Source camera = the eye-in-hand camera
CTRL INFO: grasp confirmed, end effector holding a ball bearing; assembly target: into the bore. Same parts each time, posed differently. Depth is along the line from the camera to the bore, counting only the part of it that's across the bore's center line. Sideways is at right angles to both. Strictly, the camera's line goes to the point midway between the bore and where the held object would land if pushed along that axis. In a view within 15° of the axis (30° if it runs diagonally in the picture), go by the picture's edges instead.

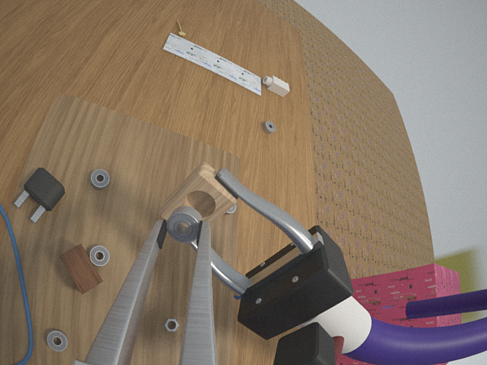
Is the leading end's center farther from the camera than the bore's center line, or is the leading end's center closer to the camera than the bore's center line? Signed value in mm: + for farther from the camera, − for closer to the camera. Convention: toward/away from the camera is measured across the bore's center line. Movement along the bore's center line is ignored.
2
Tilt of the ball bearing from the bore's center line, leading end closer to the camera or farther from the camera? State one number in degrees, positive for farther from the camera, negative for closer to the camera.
7
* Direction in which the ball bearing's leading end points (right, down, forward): [0.03, -0.33, 0.94]

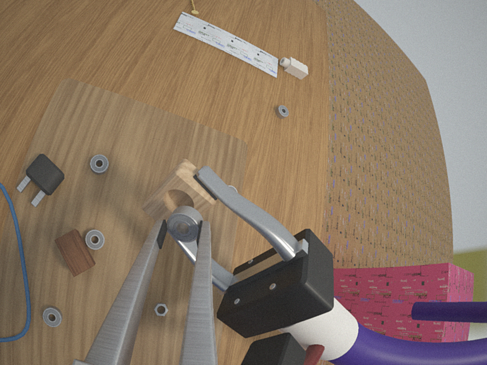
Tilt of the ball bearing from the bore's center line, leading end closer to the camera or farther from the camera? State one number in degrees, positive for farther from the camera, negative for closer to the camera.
9
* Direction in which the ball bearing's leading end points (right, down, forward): [0.13, -0.40, 0.91]

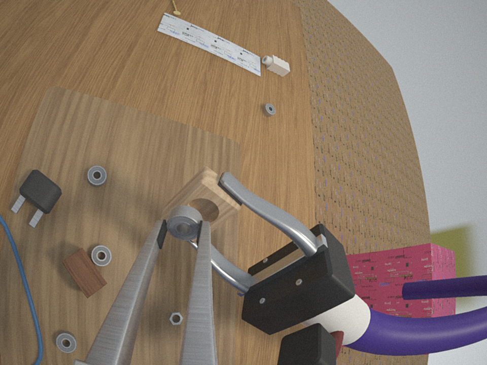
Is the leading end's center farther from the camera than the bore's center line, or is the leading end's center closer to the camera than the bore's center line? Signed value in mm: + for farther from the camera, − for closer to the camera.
-1
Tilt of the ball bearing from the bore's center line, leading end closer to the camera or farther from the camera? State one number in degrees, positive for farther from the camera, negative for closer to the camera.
1
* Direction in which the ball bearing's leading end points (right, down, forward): [0.00, -0.55, 0.84]

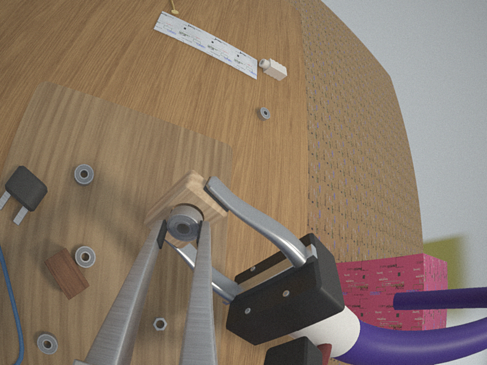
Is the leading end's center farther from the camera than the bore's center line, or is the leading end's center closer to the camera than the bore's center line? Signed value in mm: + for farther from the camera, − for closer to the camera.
0
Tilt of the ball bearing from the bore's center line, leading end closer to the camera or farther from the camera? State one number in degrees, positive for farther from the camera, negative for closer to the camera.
4
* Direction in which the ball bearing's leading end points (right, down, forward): [0.04, -0.48, 0.88]

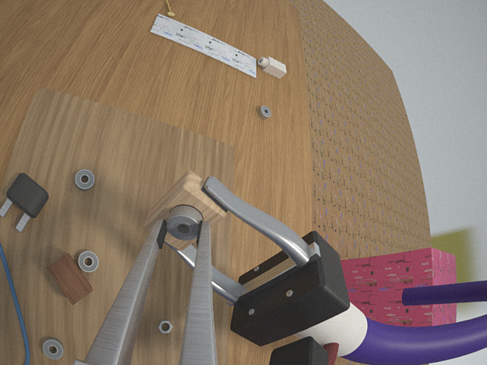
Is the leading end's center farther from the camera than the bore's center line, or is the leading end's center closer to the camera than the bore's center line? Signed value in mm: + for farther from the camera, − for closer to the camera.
0
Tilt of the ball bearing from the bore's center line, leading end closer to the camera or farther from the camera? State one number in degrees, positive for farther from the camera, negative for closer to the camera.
0
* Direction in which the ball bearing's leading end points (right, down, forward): [0.00, -0.55, 0.84]

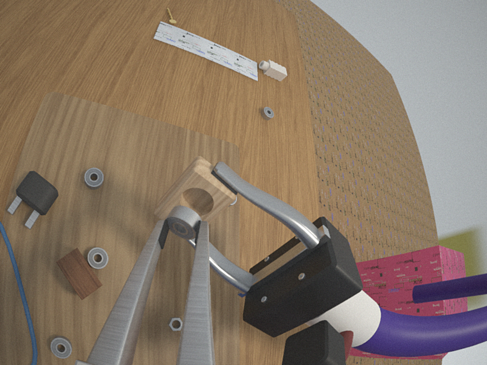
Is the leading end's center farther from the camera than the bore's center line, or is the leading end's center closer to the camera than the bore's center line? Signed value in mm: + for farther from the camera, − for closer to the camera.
6
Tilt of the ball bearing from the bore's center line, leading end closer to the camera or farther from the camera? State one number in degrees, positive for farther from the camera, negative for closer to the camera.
-16
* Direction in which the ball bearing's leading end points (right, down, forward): [0.31, -0.63, 0.71]

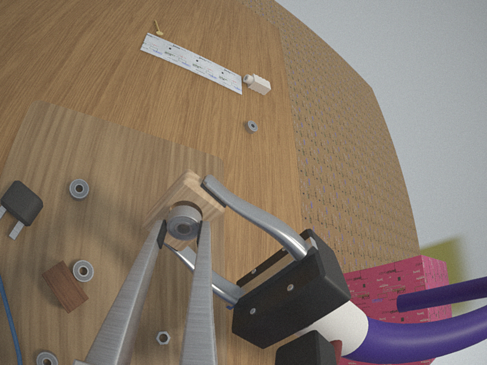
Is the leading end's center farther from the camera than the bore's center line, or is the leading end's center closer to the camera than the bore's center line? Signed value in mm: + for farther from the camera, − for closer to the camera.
0
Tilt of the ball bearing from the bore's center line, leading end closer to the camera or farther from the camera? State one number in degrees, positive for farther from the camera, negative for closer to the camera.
-5
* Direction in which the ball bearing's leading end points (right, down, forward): [-0.08, -0.55, 0.83]

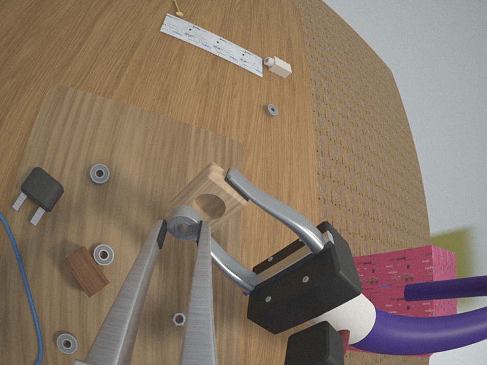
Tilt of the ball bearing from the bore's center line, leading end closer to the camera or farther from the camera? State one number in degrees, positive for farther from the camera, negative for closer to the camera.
0
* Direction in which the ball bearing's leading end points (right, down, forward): [0.00, -0.55, 0.84]
